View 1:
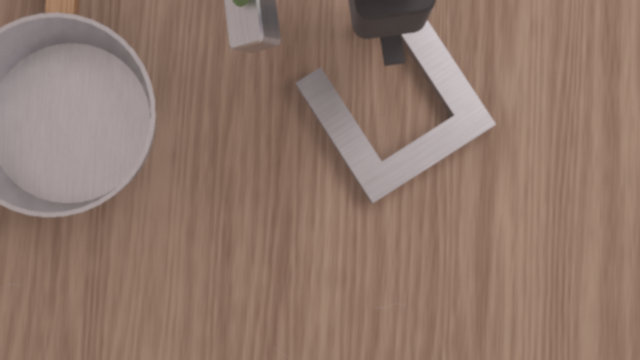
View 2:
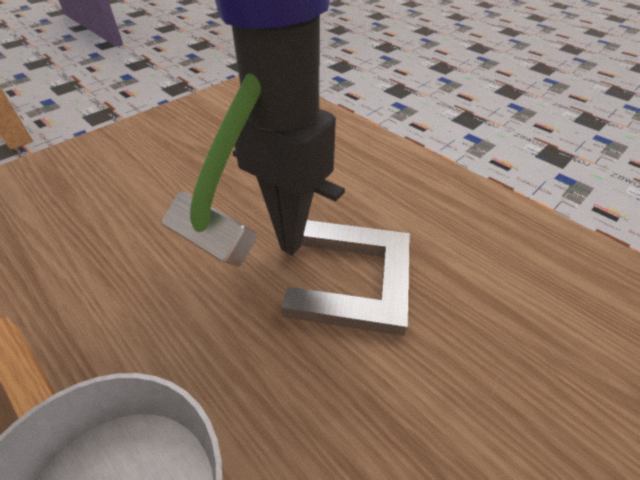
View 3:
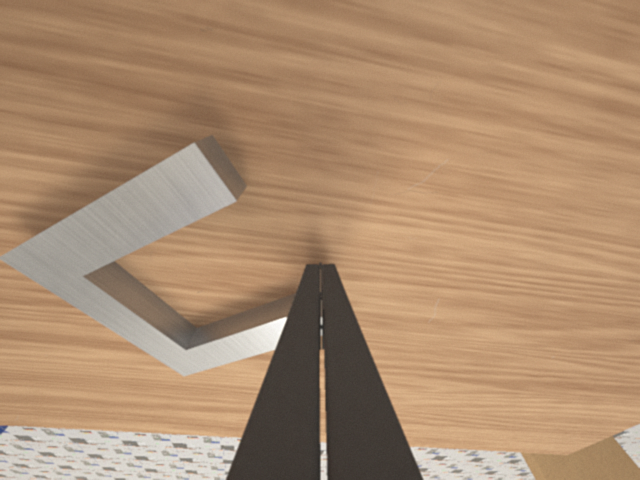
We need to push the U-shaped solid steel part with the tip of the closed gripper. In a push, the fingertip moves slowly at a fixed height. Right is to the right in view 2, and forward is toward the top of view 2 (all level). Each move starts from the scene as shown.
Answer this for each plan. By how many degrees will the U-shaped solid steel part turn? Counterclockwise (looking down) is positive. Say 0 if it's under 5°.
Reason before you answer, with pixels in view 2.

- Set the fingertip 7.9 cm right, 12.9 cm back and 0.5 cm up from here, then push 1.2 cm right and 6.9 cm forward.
Center of mass: (360, 273)
Path: (374, 356) to (380, 291)
Looking along the push, its line passes 2.1 cm right of the center of mass.
Pushing on the right turns it counterclockwise.
Answer: 11

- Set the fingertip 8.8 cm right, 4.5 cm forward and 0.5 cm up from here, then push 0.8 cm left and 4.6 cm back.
Center of mass: (360, 273)
Path: (368, 217) to (364, 246)
The line of the push goes through the center of mass.
That leaves almost no lever to turn it.
Answer: 0

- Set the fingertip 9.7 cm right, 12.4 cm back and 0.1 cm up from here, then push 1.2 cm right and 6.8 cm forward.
Center of mass: (360, 273)
Path: (395, 353) to (397, 290)
Looking along the push, its line passes 3.9 cm right of the center of mass.
Pushing on the right turns it counterclockwise.
Answer: 21

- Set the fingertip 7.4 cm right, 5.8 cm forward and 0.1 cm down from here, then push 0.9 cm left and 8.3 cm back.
Center of mass: (360, 273)
Path: (355, 213) to (351, 266)
Looking along the push, its line passes 1.0 cm right of the center of mass.
Pushing on the right turns it counterclockwise.
Answer: 6

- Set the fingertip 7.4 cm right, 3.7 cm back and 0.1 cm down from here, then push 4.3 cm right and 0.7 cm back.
Center of mass: (360, 273)
Path: (361, 276) to (404, 282)
Looking along the push, its line passes 0.1 cm right of the center of mass.
That leaves almost no lever to turn it.
Answer: 0
